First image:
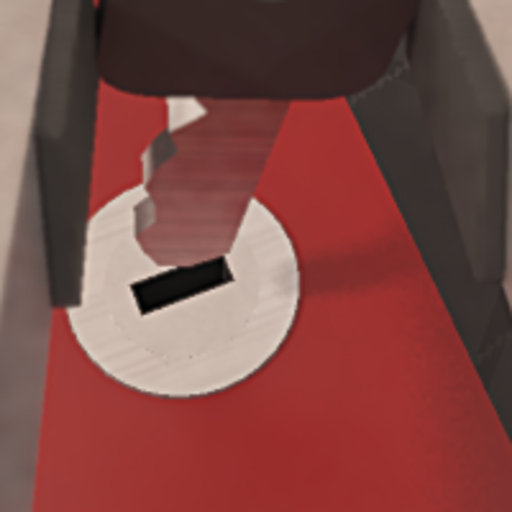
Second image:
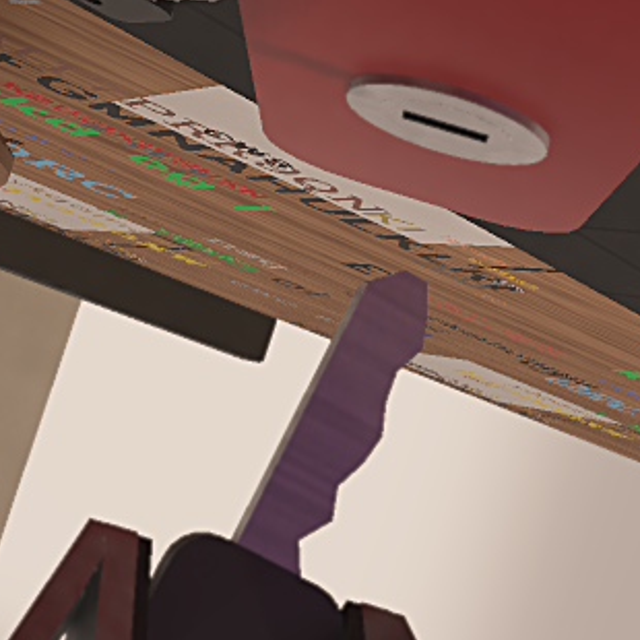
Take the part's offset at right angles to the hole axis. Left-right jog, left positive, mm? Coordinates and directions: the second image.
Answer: 1.5 mm
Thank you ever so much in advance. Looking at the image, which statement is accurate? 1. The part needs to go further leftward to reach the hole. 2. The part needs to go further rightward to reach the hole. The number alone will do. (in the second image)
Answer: 1
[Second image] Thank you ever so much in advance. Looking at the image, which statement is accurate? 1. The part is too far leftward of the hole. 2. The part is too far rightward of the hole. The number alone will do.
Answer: 2
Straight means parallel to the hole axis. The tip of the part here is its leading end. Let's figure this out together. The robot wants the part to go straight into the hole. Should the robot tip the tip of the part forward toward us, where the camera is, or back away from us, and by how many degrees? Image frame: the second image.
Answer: Forward toward us, 4 degrees.
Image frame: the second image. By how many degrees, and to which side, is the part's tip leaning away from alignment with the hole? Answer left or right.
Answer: 9 degrees, right
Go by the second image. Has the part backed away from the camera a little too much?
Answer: No
